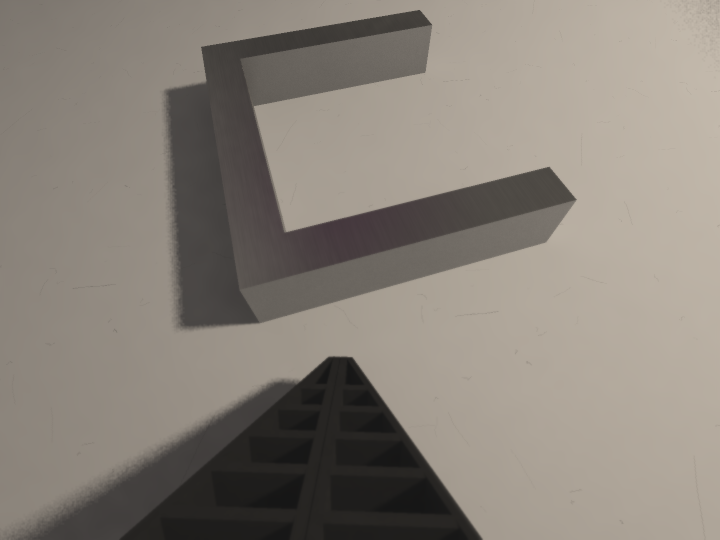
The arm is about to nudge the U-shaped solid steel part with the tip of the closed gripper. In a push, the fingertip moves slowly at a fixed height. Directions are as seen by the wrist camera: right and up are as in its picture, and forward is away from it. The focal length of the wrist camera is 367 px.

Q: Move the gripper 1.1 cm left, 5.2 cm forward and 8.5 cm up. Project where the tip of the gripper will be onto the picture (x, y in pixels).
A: (323, 169)

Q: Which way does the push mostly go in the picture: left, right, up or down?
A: up

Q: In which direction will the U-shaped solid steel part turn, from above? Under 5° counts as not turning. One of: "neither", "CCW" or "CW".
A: neither

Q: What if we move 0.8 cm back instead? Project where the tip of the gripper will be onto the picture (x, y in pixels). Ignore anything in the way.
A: (339, 379)

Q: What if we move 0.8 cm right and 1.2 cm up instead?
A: (364, 339)

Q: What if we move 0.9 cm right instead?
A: (365, 372)

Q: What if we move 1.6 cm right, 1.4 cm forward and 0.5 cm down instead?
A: (382, 373)

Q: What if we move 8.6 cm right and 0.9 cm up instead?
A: (586, 346)

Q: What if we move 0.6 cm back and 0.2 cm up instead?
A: (339, 371)
